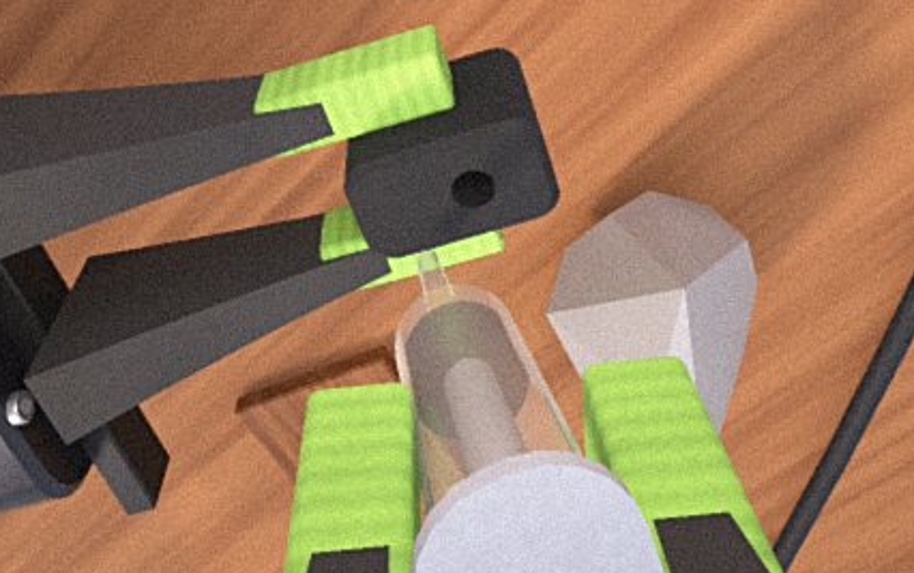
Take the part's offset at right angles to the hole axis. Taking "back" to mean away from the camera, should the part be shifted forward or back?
forward
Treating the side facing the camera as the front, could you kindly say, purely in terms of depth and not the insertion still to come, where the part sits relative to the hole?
Behind it
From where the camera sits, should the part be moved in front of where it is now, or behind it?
in front
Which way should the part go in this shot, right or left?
It should go right.
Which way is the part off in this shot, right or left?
It's off to the left.
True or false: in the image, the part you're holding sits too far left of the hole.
True
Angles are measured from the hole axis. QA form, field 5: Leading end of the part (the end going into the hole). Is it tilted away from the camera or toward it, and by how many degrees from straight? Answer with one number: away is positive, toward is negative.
17°
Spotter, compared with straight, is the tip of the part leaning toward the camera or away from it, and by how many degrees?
Away from the camera, 17°
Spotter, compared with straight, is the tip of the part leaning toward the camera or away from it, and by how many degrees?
Away from the camera, 17°
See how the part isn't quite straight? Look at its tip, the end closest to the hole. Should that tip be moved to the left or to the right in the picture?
Right
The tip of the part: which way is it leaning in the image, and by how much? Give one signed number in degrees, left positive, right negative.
7°
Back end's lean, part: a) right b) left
a
